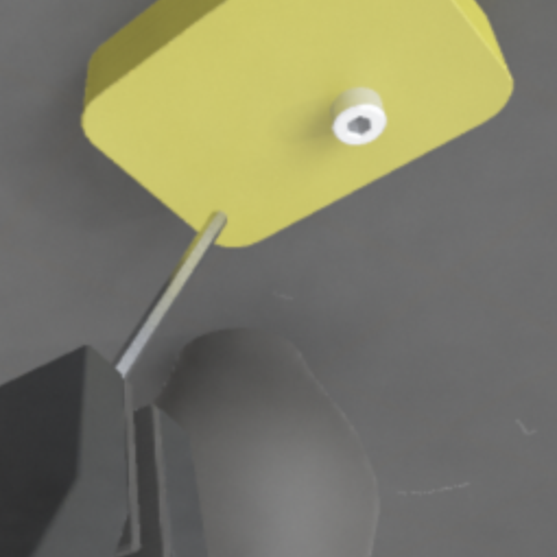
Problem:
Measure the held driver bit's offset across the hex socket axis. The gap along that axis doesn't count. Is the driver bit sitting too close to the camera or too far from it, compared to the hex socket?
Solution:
Too far

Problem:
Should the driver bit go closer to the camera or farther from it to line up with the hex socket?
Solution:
Closer

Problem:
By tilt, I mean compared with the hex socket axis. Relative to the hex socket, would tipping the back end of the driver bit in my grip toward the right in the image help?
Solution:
Yes

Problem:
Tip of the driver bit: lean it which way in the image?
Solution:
Left

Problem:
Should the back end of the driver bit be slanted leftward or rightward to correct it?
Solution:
It should be slanted rightward.

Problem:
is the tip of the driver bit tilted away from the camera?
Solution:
yes

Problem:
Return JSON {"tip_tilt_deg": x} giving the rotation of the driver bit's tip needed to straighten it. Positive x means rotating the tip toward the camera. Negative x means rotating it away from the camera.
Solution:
{"tip_tilt_deg": 8}

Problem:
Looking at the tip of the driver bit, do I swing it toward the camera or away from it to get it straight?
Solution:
Toward

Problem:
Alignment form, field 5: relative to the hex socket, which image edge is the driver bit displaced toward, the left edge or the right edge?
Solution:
Left edge
